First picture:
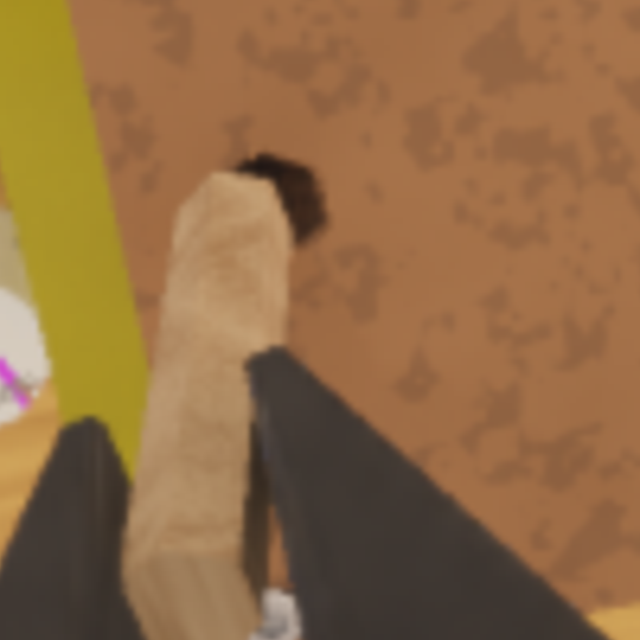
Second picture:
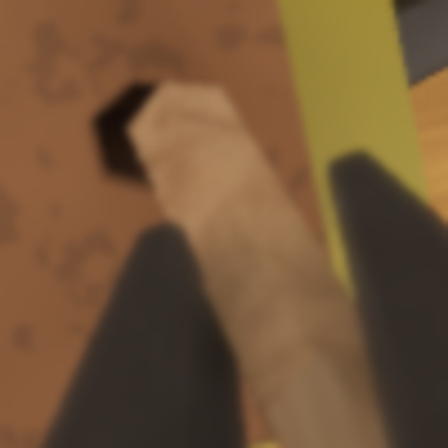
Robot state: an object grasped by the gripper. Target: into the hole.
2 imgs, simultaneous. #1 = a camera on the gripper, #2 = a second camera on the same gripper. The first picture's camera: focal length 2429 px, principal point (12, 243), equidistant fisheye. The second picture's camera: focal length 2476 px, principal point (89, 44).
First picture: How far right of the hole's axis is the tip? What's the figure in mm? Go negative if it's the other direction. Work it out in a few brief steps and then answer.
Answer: Tip at (234, 220), hole at (269, 209)
Gap along the axis ≈ 0.9 mm
Pushed straight in, it lands at (234, 216)
Its miss has a component of 35.4 px left
Scale that way ≈ 13.04 px/mm
Offset = 35.4 / 13.04 = 2.7 mm
Answer: -2.7
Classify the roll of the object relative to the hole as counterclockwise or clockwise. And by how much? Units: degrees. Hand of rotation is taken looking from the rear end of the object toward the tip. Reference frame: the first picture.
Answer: Counterclockwise, 10 degrees
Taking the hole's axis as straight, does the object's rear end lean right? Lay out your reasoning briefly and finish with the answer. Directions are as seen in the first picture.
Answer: Tip at (234, 220)
50 mm back along its center line: (192, 587)
If it were straight, that would be at (257, 553)
The difference has a component of 67.8 px left
At about 17.24 px/mm, that's 67.8 / 17.24 = 3.9 mm
Its rear end leans asin(3.9 / 50) = 4° that way, so its tip points right
Answer: No
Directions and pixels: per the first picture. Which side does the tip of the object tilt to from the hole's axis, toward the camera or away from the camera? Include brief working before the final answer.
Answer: Tip at (234, 220)
50 mm back along its center line: (192, 587)
If it were straight, that would be at (257, 553)
The difference has a component of 30.2 px away from the camera
At about 14.78 px/mm, that's 30.2 / 14.78 = 2.0 mm
Its rear end leans asin(2.0 / 50) = 2° that way, so its tip points toward the camera
Answer: Toward
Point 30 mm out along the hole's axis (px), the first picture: (287, 383)
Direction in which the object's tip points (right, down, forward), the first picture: [0.13, -0.43, 0.89]
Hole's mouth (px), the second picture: (149, 137)
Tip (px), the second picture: (185, 133)
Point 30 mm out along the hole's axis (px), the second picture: (186, 301)
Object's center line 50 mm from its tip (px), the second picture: (331, 401)
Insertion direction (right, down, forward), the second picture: [-0.06, -0.32, 0.95]
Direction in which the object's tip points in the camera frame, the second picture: [-0.13, -0.27, 0.95]
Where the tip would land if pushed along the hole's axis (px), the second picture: (184, 128)
